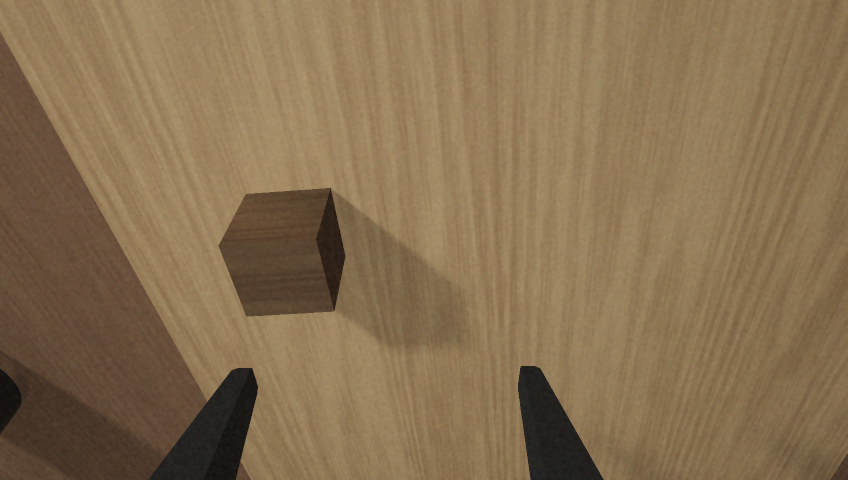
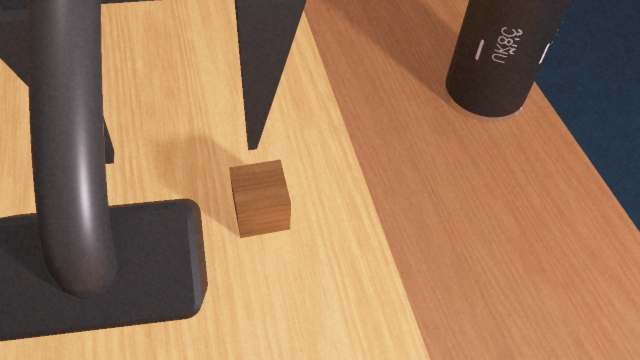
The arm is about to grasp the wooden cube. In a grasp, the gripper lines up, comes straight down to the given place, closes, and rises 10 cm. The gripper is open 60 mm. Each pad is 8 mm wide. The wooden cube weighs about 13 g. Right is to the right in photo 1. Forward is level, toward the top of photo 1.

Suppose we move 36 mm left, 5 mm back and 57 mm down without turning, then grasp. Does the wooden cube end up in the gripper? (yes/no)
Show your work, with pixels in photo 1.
Open fingertips: (191, 243) and (377, 242)
Their height above the table: 11 mm
Way in: clear.
The fingers overlap it by 17 mm from their tips.
Width at the pads: 28 mm
Once gripped, the pads press on it head-on.
Weight: about 13 g
Center of mass: (289, 251), 1 mm horizontally from the middle of where it's gripped
The pads can hold that.
Answer: yes
